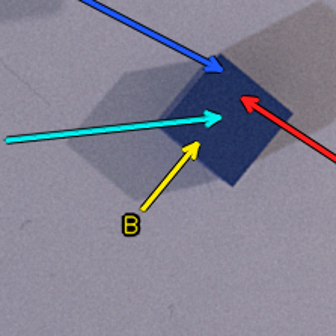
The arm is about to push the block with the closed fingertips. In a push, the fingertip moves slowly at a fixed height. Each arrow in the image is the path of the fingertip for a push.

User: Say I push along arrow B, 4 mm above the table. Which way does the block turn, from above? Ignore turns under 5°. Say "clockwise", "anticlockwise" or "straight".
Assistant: straight
